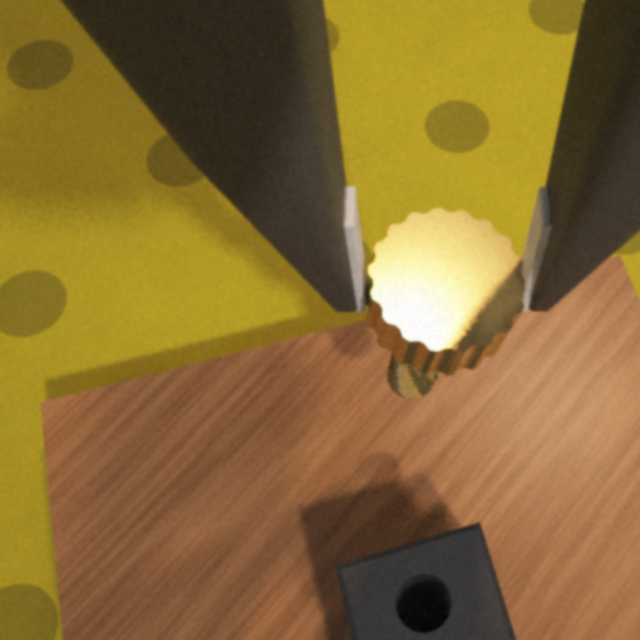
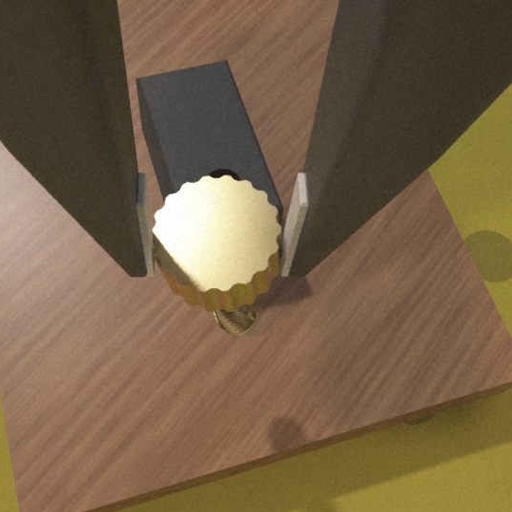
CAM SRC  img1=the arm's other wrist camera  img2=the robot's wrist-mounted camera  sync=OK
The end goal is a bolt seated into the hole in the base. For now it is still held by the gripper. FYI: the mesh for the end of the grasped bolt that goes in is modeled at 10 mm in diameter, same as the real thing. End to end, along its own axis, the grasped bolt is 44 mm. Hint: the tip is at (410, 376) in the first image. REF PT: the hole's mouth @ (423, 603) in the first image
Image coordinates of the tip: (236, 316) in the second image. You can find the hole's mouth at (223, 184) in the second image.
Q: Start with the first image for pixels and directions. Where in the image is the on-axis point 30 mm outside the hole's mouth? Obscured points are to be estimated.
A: (424, 585)
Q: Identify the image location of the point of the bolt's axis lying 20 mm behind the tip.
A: (425, 337)
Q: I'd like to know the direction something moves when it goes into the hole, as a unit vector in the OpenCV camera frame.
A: [-0.04, 0.42, 0.91]
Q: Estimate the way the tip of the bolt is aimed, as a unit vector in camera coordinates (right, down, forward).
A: [-0.18, 0.41, 0.89]
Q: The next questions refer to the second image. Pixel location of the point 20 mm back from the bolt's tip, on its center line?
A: (228, 283)
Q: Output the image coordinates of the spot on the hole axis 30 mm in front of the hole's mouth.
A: (227, 115)
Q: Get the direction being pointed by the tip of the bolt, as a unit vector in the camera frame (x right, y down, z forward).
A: [0.10, 0.42, 0.90]
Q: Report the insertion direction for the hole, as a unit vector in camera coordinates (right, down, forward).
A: [-0.04, 0.42, 0.91]
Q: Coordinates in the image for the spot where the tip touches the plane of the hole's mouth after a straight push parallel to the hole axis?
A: (235, 326)
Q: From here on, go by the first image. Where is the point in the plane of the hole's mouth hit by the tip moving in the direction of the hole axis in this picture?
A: (411, 387)
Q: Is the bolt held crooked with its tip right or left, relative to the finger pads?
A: Left
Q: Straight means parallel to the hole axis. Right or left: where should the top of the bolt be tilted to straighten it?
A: left
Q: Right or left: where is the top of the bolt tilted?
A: right
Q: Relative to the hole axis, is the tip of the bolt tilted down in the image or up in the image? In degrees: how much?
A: 0°
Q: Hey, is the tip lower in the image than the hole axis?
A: No
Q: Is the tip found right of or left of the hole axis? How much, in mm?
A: 3 mm left
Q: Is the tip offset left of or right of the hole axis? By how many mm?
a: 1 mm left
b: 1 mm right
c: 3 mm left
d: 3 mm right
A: c
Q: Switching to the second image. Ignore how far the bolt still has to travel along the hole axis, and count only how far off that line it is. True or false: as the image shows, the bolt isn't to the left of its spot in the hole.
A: True
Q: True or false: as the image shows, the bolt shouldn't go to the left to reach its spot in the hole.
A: False
